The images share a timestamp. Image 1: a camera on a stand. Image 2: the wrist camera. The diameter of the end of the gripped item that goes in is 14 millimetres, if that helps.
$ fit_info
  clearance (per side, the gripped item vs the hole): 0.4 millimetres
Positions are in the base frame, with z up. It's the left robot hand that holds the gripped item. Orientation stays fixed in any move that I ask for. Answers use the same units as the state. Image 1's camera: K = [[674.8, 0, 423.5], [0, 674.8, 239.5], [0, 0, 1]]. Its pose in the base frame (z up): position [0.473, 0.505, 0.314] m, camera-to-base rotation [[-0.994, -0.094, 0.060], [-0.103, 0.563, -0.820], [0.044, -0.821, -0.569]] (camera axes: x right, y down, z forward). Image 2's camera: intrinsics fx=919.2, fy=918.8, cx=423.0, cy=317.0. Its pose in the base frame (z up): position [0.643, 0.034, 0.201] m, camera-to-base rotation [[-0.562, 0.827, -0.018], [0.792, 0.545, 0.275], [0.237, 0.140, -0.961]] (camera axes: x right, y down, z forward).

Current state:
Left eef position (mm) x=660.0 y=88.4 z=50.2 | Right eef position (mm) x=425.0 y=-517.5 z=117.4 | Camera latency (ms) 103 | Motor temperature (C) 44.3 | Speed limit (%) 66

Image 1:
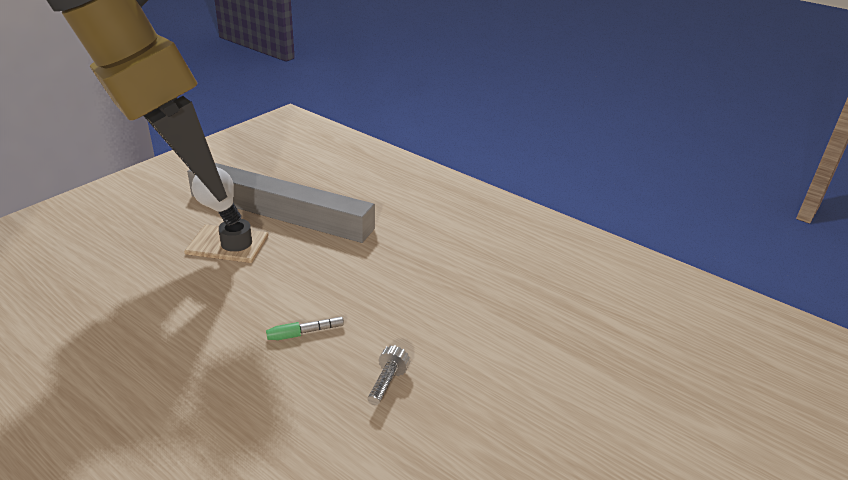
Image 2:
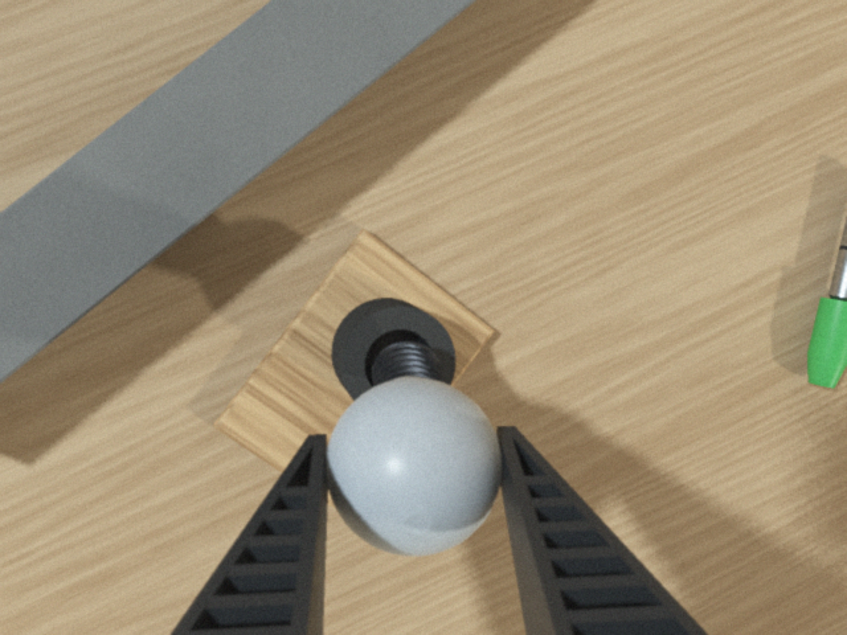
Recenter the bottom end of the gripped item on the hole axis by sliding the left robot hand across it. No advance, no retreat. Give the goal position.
x=660.2 y=88.4 z=50.2
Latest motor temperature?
44.3 C
